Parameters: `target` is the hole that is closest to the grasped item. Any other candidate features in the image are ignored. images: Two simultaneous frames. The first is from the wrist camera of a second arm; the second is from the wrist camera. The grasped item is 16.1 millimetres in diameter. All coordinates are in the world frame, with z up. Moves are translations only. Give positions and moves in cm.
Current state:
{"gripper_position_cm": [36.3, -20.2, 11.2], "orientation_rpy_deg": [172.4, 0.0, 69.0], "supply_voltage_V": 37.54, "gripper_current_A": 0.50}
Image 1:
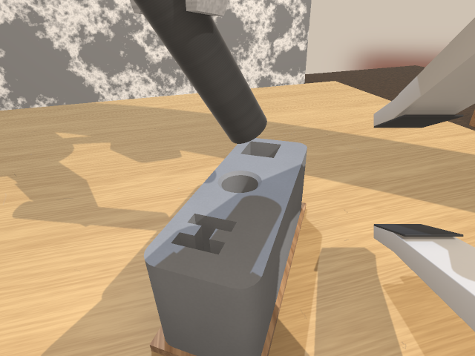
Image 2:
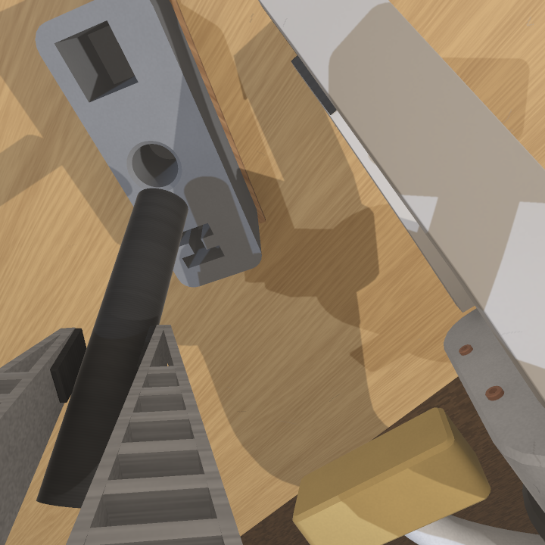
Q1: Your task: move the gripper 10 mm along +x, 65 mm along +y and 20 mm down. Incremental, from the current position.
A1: [1.0, 6.5, -2.0]
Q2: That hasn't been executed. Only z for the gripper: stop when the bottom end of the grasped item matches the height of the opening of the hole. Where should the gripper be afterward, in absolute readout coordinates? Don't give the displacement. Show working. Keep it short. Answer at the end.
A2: Now at [36.3, -20.2, 11.2]
Move by [0.0, 0.0, -2.7]
x: 36.3 + 0.0 = 36.3
y: -20.2 + 0.0 = -20.2
z: 11.2 - 2.7 = 8.5
So: [36.3, -20.2, 8.5]
